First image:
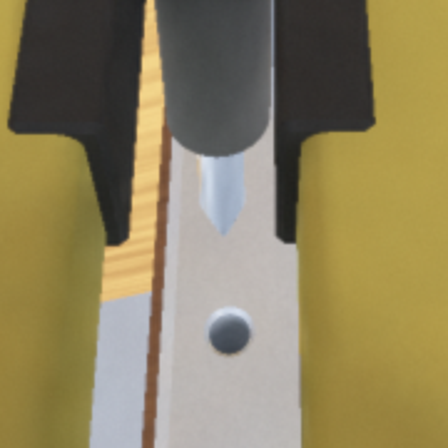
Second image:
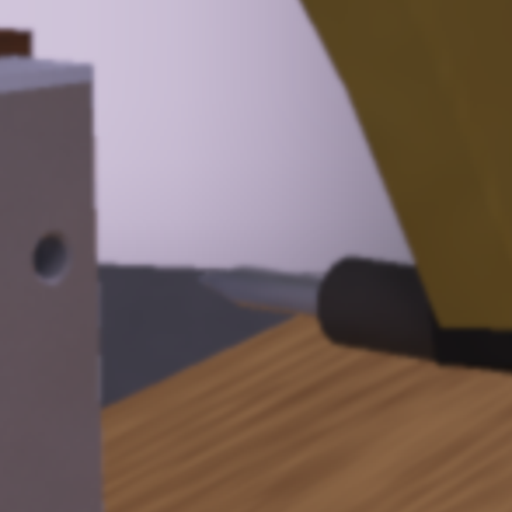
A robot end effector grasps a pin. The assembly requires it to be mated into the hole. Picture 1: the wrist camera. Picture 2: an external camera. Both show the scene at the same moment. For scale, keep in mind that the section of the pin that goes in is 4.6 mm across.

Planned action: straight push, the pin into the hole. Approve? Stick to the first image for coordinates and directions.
Yes. It's lined up and straight, so slide it straight in.
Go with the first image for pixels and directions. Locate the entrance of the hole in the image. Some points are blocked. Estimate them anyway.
(229, 331)
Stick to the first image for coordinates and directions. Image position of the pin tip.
(224, 233)
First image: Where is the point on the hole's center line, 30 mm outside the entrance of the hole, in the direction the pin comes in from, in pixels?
(223, 205)
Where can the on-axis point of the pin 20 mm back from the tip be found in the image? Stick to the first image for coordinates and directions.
(219, 127)
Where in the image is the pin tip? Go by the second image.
(201, 278)
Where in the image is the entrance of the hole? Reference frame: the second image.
(52, 257)
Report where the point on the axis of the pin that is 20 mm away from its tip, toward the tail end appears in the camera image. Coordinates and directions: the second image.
(331, 298)
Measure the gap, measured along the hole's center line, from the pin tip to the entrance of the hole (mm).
24.5 mm
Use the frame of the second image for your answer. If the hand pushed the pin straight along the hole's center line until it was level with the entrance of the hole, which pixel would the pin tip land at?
(53, 256)
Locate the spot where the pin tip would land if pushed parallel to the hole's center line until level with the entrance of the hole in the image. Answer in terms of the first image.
(228, 333)
